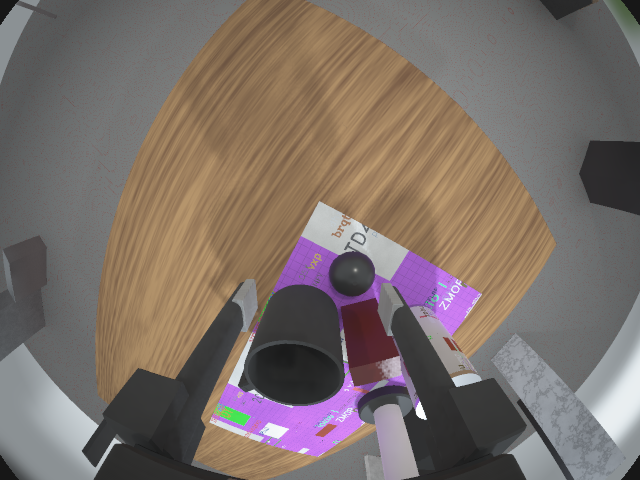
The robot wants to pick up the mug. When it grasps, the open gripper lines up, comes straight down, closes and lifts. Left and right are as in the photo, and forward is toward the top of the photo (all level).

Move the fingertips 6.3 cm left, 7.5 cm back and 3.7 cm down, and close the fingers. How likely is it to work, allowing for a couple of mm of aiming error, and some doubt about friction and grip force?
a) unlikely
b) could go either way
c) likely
c

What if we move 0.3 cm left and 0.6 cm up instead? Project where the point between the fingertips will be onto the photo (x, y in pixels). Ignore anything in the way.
(313, 301)

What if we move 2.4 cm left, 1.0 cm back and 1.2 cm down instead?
(286, 300)

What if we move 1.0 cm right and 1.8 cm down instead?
(331, 285)

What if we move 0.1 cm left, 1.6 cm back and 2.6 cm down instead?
(317, 298)

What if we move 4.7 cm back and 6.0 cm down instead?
(318, 309)

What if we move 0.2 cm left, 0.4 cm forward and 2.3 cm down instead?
(315, 278)

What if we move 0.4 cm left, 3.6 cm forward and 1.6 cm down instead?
(312, 239)
